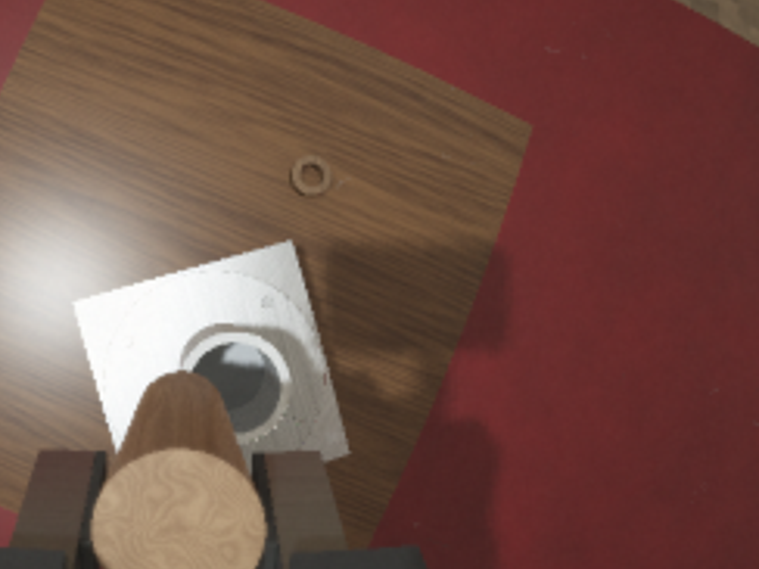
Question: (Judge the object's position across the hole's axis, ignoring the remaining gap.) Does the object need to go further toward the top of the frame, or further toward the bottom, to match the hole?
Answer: Further toward the top
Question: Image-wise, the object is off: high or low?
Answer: Low
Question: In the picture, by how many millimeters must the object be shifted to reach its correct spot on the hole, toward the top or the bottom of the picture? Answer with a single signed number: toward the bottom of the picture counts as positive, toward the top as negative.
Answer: -8.5 mm
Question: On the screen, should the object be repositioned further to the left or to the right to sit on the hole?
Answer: It should be repositioned further to the right.
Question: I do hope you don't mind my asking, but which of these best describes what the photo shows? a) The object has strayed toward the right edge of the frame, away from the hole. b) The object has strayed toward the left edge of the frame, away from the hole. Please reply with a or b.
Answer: b
